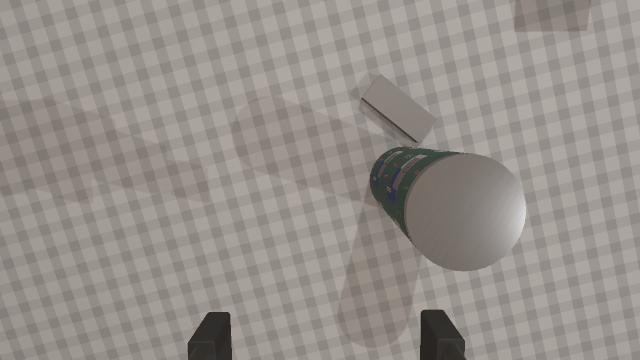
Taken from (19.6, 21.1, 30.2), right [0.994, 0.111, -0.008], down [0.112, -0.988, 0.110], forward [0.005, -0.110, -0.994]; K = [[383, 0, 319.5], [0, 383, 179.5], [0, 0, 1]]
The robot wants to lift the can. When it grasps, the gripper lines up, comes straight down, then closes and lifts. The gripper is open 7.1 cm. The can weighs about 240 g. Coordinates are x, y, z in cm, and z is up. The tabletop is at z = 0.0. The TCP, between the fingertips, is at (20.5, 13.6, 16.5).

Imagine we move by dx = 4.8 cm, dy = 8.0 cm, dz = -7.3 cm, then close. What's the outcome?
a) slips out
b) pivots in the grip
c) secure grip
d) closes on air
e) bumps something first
a
